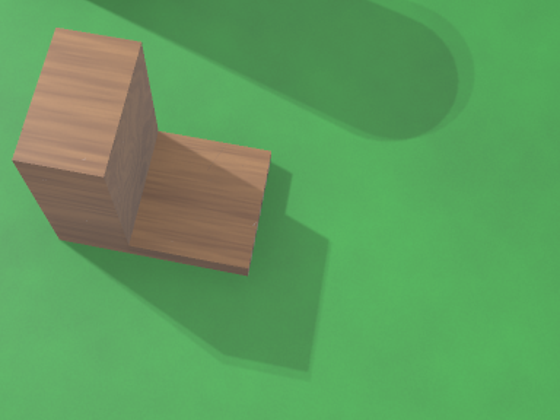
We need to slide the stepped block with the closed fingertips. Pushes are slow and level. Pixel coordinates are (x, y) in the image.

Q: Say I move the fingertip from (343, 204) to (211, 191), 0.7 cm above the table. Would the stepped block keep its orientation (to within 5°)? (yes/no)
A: yes
